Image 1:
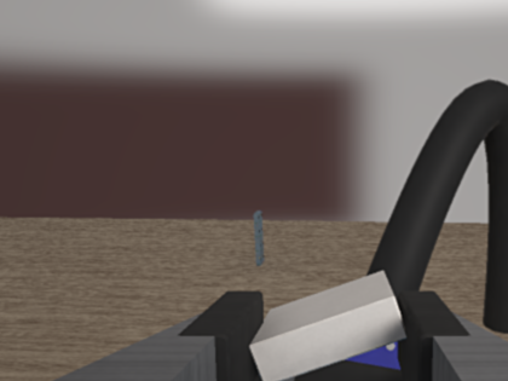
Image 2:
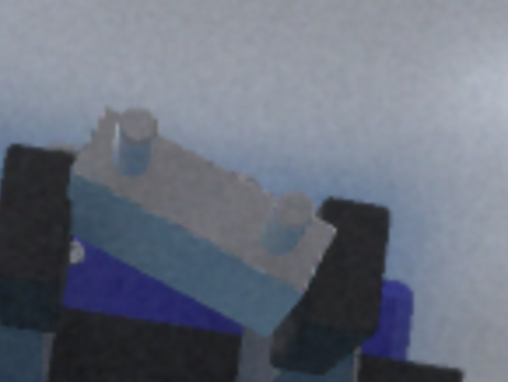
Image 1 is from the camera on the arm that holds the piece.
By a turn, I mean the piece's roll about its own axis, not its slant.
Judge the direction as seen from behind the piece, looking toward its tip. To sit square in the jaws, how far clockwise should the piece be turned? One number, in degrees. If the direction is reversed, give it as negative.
19
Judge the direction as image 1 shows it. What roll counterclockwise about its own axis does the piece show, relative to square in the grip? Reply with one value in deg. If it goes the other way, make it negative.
19
